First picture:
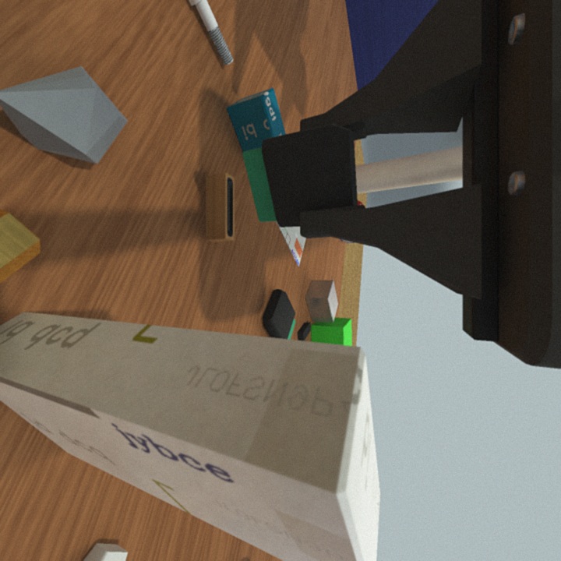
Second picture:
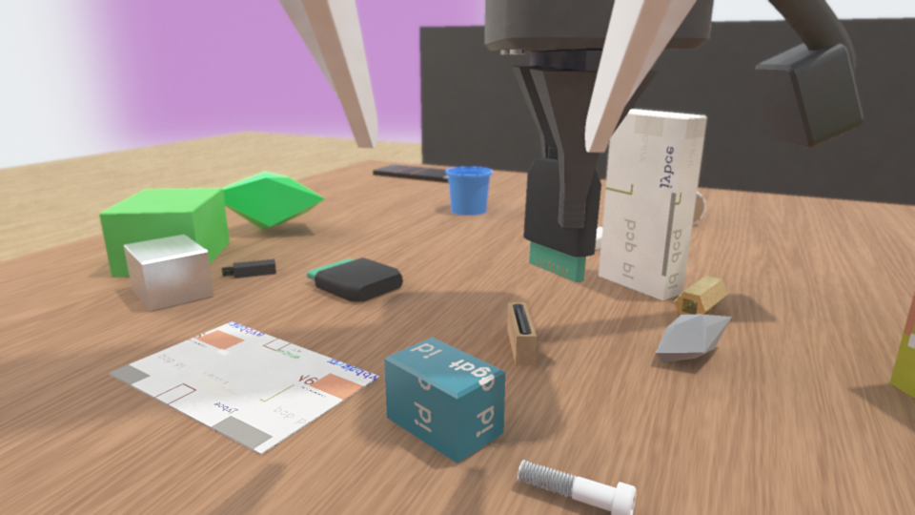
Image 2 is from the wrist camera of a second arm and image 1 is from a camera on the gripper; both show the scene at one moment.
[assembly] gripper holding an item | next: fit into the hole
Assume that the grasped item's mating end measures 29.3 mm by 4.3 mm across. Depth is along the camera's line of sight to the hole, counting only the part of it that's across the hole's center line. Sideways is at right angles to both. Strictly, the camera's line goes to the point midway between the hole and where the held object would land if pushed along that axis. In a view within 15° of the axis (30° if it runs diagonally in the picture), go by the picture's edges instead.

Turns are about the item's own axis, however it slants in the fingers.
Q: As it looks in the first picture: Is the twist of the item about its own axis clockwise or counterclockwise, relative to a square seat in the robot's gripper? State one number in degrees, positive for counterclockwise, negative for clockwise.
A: 31
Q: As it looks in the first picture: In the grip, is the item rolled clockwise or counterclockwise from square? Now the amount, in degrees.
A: 31° counterclockwise
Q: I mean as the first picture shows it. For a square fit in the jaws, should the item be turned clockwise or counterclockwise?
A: clockwise
